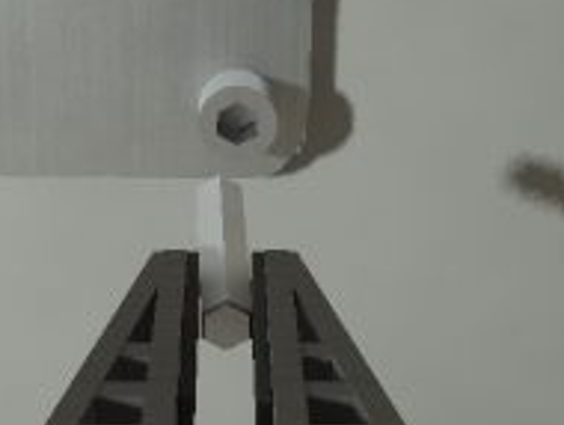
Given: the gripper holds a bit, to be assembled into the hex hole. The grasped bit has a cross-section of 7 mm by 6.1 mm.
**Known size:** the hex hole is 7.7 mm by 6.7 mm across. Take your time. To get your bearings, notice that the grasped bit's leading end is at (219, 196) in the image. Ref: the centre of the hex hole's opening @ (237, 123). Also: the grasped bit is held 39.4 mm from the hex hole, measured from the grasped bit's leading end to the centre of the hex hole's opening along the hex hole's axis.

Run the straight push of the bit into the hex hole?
Not yet. Swing the bit's back end 6° closer to the camera, pivoting on its tip. Shift the bit 2.8 mm right and 2.6 mm farther from the camera. Then guide it straight in.
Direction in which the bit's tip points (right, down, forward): [-0.03, -0.43, 0.90]
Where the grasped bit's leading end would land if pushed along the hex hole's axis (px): (220, 108)
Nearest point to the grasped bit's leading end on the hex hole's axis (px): (240, 214)
